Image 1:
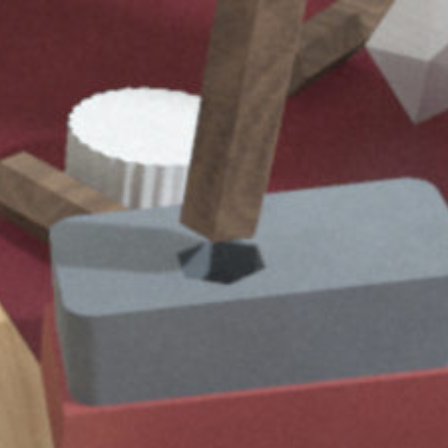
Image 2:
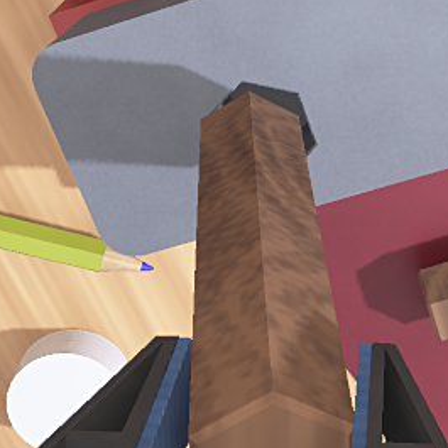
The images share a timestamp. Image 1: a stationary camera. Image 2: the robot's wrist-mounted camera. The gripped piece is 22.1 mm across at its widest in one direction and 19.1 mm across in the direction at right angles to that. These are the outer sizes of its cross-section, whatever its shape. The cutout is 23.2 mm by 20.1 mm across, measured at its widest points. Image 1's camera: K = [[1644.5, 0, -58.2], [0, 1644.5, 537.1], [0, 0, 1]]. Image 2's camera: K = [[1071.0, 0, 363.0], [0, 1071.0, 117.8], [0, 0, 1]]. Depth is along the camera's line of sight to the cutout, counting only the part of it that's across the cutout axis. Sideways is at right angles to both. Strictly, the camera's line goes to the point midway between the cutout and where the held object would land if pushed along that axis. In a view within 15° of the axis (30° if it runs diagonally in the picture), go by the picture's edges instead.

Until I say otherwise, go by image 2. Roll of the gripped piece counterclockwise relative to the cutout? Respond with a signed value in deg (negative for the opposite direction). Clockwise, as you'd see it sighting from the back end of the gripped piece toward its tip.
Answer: -19

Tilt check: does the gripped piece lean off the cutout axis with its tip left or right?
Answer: Left

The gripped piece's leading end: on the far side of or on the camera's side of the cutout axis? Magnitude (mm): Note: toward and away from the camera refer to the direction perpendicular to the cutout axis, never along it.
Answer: Camera's side, 1.6 mm

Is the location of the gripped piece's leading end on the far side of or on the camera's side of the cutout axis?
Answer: Camera's side
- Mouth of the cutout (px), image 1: [220, 260]
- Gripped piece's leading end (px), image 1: [219, 220]
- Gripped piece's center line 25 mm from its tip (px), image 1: [236, 134]
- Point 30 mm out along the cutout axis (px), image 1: [221, 153]
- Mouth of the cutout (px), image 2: [260, 133]
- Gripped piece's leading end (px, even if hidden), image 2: [250, 141]
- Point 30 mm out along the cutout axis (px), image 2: [238, 189]
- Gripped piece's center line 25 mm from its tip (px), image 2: [254, 197]
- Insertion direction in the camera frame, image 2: [0.04, -0.33, 0.94]
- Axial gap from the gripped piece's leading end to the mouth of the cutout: 10.2 mm
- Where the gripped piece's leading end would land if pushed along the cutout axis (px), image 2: [257, 124]
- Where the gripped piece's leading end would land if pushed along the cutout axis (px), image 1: [219, 256]

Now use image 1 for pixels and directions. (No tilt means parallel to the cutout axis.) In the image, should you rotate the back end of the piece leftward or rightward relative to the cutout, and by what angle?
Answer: Leftward, 9°
